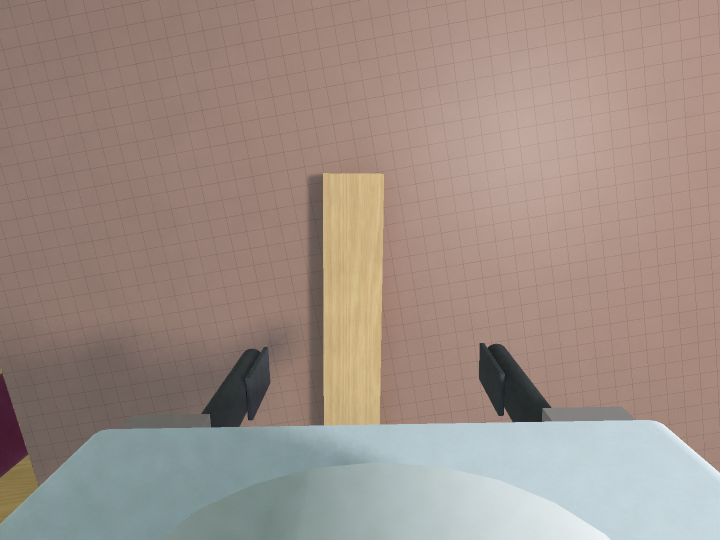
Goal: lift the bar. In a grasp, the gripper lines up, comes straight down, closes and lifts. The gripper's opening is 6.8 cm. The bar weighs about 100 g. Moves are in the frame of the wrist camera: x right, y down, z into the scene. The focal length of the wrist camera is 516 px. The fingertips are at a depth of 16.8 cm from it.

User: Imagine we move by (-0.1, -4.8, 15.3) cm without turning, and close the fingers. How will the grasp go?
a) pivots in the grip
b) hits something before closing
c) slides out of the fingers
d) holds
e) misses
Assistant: d

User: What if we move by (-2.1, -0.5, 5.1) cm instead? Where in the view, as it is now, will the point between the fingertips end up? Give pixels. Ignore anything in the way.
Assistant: (321, 328)

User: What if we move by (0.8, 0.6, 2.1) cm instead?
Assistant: (394, 368)

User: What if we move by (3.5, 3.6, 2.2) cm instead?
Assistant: (466, 448)
